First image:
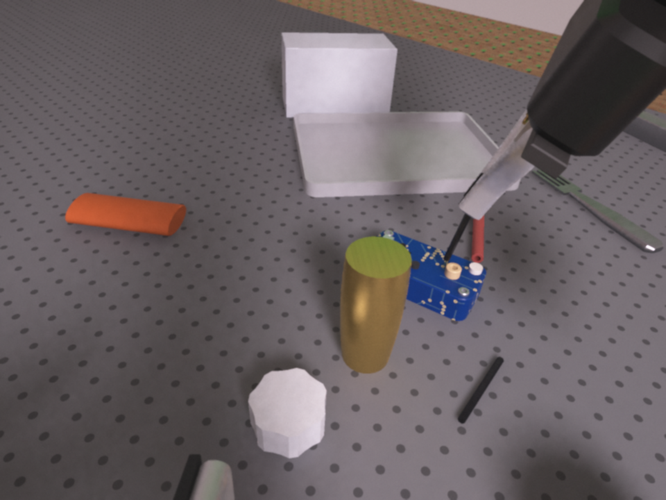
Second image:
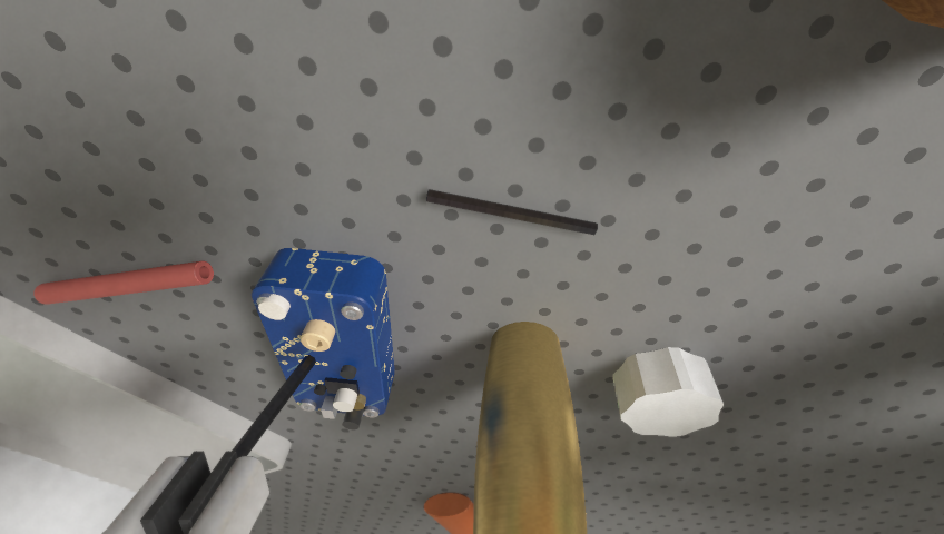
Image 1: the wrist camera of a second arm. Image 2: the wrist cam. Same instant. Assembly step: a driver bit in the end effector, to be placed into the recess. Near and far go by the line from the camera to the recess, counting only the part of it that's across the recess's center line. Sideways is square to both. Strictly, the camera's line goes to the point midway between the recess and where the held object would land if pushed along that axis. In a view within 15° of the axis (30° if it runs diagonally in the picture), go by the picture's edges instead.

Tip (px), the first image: (445, 259)
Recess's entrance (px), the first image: (454, 267)
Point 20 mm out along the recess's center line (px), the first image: (461, 238)
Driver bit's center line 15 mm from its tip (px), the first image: (456, 238)
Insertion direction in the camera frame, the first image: [-0.05, 0.79, 0.62]
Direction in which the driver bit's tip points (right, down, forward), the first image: [-0.26, 0.80, 0.54]
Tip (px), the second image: (311, 358)
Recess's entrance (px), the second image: (314, 343)
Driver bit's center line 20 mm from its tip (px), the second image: (268, 414)
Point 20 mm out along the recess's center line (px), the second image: (287, 407)
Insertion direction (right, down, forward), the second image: [0.07, -0.68, 0.73]
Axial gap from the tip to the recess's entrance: 1.6 mm
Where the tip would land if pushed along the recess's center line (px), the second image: (312, 354)
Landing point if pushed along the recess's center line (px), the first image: (445, 262)
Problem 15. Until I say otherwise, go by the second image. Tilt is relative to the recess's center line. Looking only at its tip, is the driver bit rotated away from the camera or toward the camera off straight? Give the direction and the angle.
Away from the camera, 3.8°
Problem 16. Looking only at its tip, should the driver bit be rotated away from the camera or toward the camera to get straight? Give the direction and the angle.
Toward the camera, 3.8°
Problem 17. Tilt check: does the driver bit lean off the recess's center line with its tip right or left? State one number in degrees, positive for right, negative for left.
12.5
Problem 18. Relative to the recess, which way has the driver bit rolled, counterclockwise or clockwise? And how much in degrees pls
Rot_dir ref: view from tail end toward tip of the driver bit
Can't tell exactly from this view: somewhere between 25.0° clockwise and 12.0° counterclockwise. A closer look or another angle would help.
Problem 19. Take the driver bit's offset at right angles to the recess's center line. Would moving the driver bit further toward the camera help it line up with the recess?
Yes
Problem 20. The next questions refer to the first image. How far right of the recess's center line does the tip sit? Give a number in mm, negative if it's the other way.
-5.3
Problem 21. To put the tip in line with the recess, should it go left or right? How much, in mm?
5.3 mm right
